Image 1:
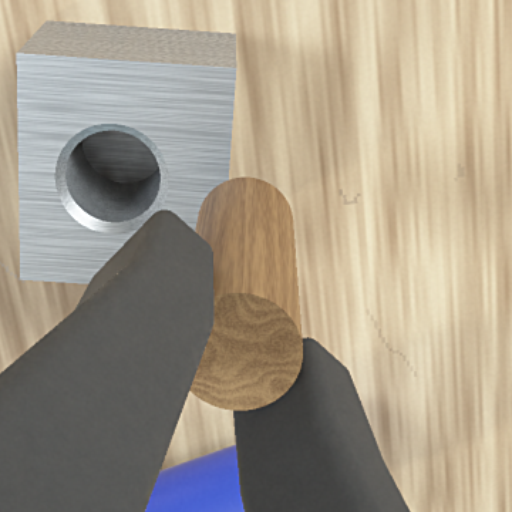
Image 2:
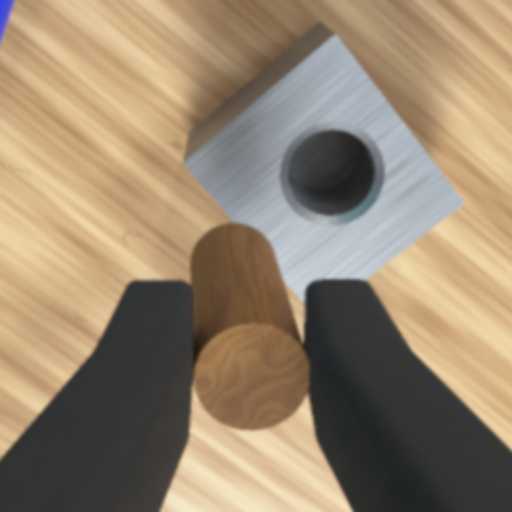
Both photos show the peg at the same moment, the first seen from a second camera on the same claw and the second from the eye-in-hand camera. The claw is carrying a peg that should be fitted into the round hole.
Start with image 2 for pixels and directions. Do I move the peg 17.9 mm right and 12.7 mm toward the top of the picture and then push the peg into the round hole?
Not yet. Swing the peg's back end 2° left, pivoting on its tip. Then make that move, and guide it straight in.
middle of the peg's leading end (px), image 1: (245, 223)
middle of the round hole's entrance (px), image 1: (112, 180)
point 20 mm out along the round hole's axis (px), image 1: (98, 220)
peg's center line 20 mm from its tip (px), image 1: (242, 268)
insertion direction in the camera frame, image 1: [0.01, -0.43, 0.90]
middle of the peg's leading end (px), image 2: (233, 264)
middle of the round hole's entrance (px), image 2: (332, 175)
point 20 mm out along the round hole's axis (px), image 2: (345, 202)
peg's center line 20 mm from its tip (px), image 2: (239, 304)
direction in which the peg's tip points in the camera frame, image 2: [-0.06, -0.37, 0.93]
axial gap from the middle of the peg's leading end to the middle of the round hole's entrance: 12.5 mm
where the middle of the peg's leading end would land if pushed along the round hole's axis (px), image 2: (232, 244)
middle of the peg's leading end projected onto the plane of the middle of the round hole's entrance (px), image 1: (244, 198)
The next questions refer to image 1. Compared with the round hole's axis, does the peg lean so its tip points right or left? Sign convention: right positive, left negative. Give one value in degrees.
2
